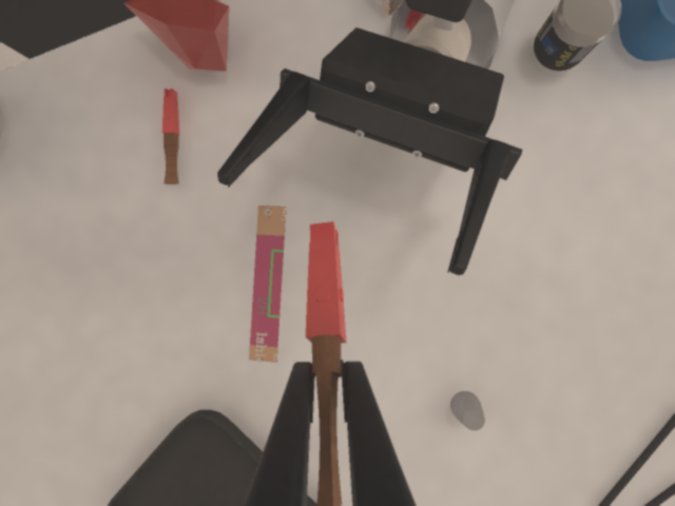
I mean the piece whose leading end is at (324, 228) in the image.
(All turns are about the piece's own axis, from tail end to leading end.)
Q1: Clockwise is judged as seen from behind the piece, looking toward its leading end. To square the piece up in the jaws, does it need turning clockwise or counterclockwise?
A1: Clockwise
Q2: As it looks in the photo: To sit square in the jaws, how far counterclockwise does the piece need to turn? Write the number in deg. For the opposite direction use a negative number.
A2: -12
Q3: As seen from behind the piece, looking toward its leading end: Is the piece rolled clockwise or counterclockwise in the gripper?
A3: Counterclockwise
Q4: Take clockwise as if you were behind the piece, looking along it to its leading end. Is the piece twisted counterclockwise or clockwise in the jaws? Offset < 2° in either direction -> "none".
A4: Counterclockwise
